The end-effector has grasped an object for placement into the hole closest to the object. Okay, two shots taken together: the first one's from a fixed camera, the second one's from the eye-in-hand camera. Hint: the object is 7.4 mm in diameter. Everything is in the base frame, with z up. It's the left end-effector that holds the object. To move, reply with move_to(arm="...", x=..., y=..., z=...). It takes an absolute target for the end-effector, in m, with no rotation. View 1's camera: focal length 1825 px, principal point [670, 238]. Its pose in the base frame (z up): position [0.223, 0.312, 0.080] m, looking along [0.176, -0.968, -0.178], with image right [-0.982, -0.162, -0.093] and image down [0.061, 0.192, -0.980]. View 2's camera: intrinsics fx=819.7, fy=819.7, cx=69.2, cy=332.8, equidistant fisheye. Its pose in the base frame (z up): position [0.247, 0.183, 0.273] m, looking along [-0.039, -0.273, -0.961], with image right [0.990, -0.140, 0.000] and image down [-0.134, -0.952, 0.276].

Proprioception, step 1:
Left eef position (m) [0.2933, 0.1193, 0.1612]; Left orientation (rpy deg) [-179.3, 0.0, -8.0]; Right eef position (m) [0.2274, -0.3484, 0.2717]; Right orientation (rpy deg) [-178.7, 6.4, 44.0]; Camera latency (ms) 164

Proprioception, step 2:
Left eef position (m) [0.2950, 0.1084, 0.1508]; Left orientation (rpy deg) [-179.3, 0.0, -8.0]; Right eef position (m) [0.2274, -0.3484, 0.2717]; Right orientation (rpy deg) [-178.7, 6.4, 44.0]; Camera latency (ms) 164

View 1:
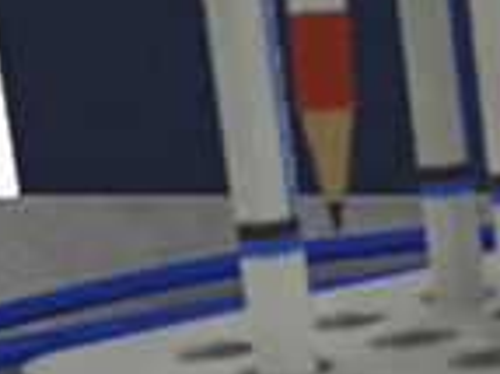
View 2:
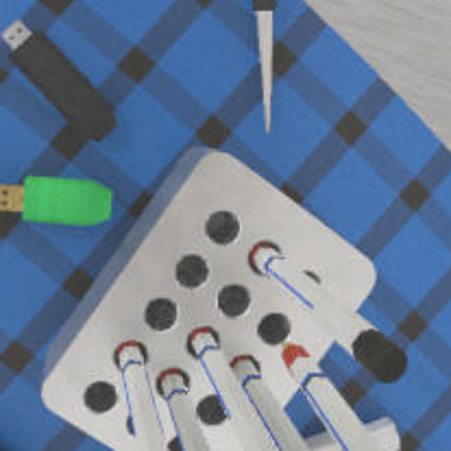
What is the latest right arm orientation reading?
[-178.7, 6.4, 44.0]
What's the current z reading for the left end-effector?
0.1508 m
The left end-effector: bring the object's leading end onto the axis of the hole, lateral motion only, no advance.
move_to(arm="left", x=0.2951, y=0.1088, z=0.1508)
